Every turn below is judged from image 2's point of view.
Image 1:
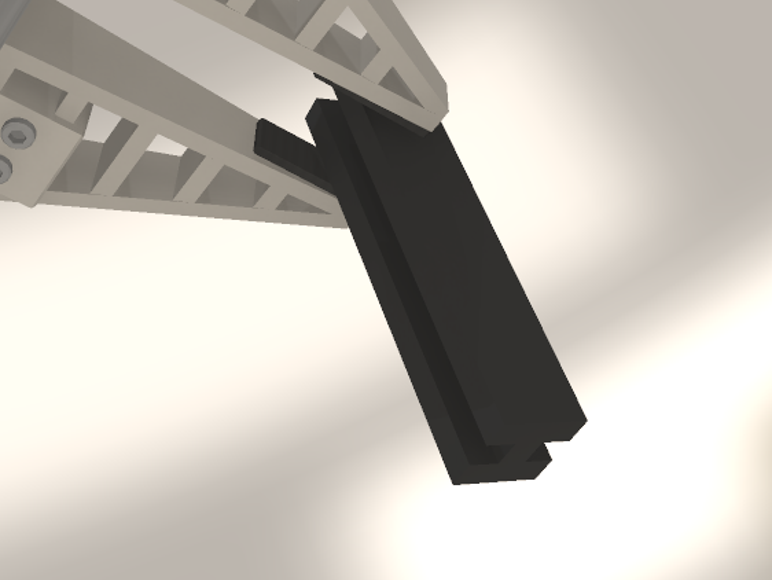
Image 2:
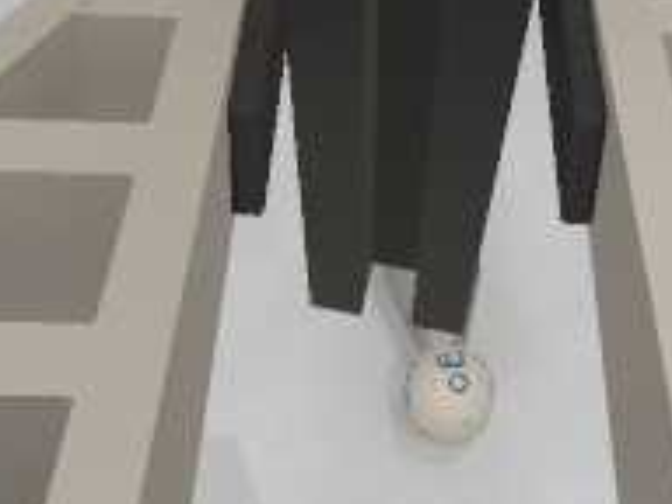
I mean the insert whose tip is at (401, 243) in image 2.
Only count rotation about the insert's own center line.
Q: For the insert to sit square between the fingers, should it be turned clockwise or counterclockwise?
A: Counterclockwise
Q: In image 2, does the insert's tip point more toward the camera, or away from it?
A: Away
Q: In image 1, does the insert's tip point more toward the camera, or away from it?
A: Toward
